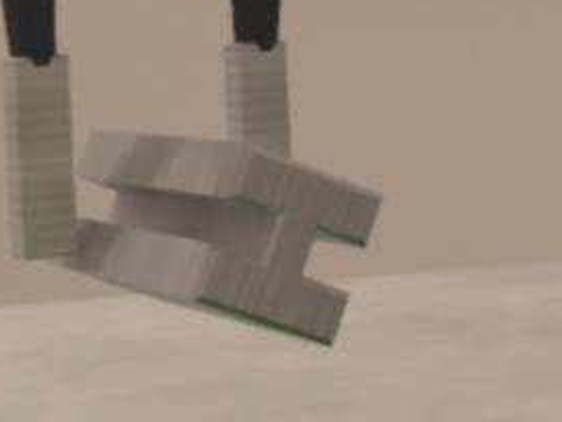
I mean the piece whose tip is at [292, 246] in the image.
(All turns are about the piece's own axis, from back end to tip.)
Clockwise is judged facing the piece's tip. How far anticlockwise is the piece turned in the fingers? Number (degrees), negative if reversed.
-25
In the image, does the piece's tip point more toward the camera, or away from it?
toward
